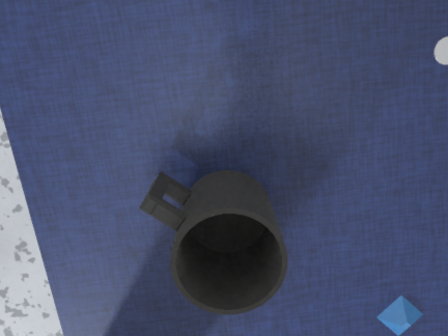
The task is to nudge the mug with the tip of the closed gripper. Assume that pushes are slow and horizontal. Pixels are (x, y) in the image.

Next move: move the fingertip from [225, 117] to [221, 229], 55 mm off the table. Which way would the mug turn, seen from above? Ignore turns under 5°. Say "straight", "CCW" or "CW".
straight

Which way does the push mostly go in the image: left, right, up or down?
down
